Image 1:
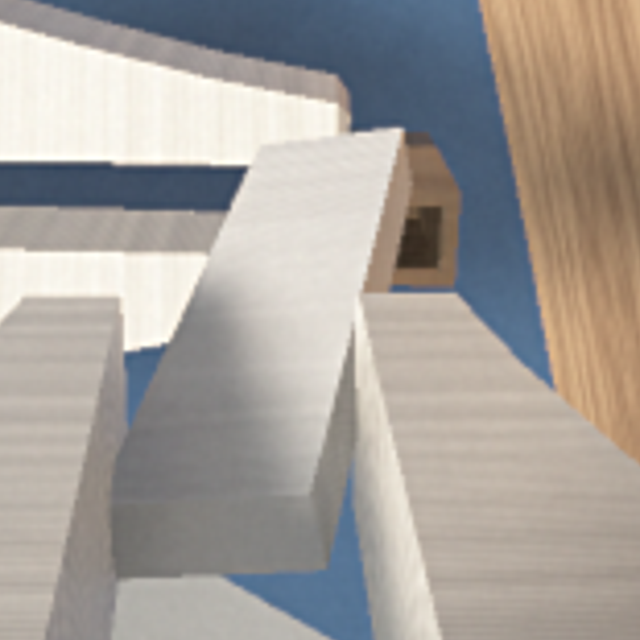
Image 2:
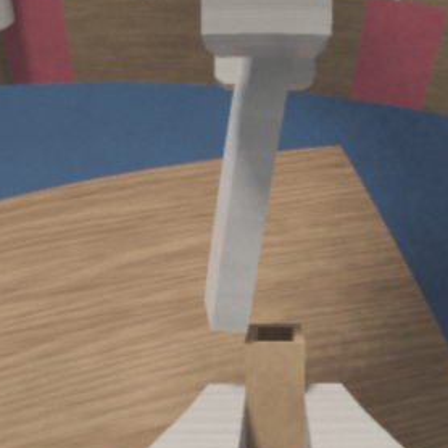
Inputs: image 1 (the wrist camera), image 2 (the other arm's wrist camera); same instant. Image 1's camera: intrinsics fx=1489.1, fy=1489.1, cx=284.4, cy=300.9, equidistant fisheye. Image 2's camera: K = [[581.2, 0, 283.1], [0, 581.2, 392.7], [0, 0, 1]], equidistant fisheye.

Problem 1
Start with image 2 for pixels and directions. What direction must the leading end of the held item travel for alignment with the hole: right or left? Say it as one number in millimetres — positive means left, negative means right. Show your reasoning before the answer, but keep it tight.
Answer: Tip at (224, 315), hole at (274, 332)
Gap along the axis ≈ 3.5 mm
Pushed straight in, it lands at (224, 337)
Its miss has a component of 49.6 px left
Scale that way ≈ 6.31 px/mm
Offset = 49.6 / 6.31 = 7.9 mm
=> -7.9

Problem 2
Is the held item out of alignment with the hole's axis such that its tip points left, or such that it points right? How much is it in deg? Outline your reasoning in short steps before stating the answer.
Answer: Tip at (224, 315)
30 mm back along its center line: (253, 120)
If it were straight, that would be at (222, 120)
The difference has a component of 32.4 px right
At about 6.92 px/mm, that's 32.4 / 6.92 = 4.7 mm
Its back end leans asin(4.7 / 30) = 9° that way, so its tip points left
=> left, 9°

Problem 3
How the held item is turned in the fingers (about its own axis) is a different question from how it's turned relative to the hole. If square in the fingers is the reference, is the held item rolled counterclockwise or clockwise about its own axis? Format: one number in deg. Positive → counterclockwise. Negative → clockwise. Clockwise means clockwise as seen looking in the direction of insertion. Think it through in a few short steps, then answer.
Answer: Across its tip, its midline runs from (207, 314) to (241, 316)
Square in the fingers, that would run from (207, 312) to (241, 317)
So it's rolled about 12° counterclockwise
=> 12

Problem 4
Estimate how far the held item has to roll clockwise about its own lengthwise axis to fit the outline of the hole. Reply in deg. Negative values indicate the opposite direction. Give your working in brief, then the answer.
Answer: Across its tip, its midline runs from (207, 314) to (241, 316)
Matched to the hole, that would run from (207, 312) to (241, 317)
So it's rolled about 12° counterclockwise
=> 12

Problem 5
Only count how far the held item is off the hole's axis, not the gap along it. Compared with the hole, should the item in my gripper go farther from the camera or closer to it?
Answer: It should go farther from the camera.

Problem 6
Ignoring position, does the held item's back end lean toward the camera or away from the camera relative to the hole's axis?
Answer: toward

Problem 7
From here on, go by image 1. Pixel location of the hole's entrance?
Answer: (368, 238)

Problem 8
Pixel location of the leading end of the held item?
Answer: (336, 164)

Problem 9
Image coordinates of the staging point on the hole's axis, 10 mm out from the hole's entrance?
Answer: (378, 272)

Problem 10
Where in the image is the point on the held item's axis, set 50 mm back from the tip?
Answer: (220, 507)

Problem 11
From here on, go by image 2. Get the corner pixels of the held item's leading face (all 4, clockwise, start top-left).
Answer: (204, 299), (235, 302), (247, 332), (211, 330)

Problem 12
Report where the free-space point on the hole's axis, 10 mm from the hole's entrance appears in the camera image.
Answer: (274, 270)

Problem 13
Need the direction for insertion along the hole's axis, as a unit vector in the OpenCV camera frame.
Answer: [0.00, 0.95, 0.30]

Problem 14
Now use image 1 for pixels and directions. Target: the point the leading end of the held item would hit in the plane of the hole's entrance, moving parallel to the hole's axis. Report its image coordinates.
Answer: (333, 154)

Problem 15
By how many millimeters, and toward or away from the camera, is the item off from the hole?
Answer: 8.4 mm toward the camera.

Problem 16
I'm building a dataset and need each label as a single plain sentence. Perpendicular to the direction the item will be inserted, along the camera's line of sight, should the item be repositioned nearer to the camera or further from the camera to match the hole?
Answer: It should be repositioned further from the camera.

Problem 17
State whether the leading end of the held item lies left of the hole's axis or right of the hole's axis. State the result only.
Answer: left
